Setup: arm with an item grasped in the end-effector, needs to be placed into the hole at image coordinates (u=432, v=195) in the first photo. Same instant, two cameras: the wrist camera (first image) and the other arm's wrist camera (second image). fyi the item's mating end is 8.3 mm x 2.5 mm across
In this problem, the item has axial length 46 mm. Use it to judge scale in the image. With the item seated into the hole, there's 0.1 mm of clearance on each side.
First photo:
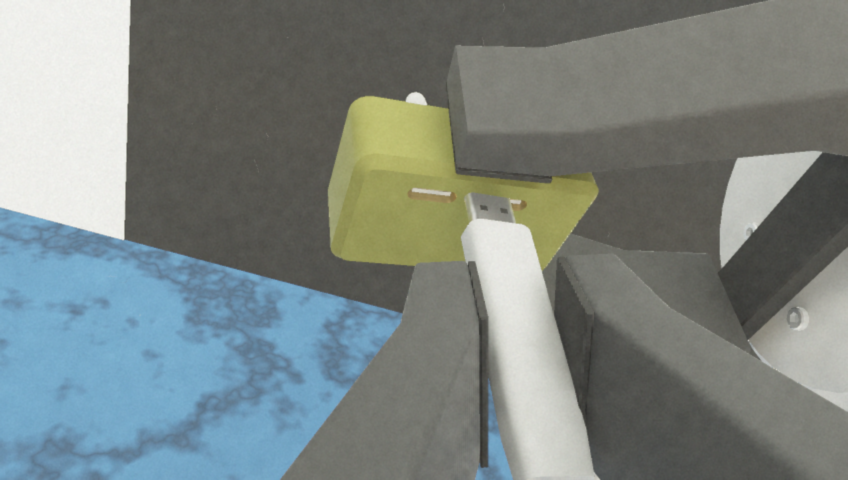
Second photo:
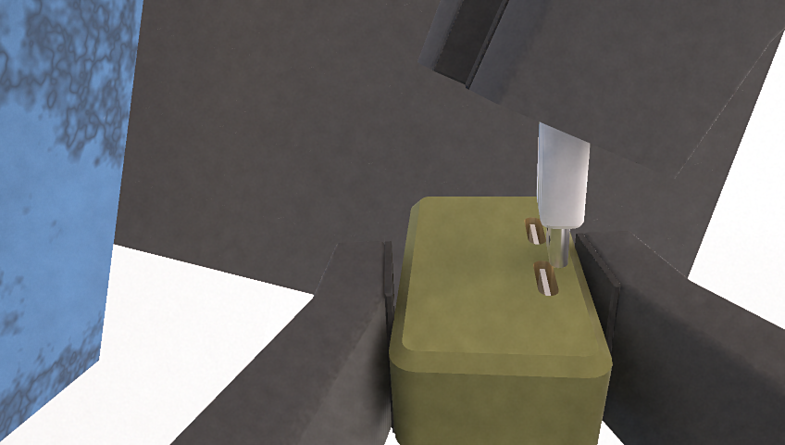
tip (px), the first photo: (487, 198)
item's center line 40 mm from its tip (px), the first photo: (543, 434)
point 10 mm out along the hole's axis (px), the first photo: (441, 242)
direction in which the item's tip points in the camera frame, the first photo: [-0.12, -0.79, 0.60]
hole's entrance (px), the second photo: (534, 230)
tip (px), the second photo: (556, 253)
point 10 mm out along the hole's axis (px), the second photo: (539, 173)
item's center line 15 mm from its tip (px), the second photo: (561, 157)
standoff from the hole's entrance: 1.3 mm
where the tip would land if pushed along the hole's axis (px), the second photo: (555, 260)
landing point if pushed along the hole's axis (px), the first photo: (485, 193)
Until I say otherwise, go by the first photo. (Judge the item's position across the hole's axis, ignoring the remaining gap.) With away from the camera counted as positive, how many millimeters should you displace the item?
-2.5 mm
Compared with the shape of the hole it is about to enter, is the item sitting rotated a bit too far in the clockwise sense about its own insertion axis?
Yes
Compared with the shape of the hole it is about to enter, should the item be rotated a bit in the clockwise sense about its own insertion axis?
No
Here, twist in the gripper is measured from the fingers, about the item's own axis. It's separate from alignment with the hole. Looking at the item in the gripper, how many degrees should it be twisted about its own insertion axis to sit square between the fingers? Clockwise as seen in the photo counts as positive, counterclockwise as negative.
-22°
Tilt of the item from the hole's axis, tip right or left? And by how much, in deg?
right, 1 deg
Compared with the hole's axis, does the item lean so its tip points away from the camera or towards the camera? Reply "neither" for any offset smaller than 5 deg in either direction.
neither
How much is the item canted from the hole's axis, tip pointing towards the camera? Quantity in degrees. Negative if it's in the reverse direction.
2
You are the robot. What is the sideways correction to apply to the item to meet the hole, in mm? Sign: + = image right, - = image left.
-8.7 mm
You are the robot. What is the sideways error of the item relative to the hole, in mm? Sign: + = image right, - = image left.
+8.7 mm
